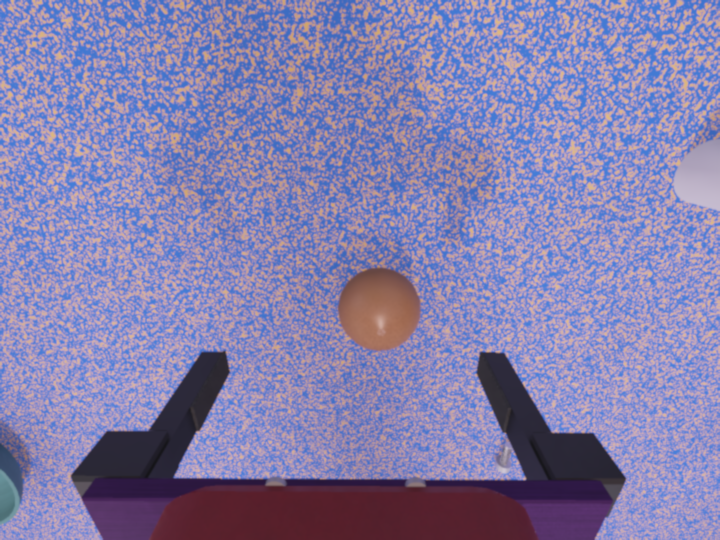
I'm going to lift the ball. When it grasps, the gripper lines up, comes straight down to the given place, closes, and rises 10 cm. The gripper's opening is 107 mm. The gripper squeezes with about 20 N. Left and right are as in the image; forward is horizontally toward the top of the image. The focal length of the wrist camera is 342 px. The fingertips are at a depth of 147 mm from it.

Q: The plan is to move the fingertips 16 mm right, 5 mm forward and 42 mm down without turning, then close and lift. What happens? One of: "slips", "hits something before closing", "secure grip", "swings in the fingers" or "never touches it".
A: secure grip

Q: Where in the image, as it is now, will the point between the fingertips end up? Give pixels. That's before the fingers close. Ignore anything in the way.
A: [383, 302]

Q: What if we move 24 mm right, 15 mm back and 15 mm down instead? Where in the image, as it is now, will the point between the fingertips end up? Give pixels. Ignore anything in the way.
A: [402, 365]

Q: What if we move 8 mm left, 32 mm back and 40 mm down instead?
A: [341, 360]

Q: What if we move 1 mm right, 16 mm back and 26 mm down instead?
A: [357, 353]

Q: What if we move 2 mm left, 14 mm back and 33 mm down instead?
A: [350, 342]
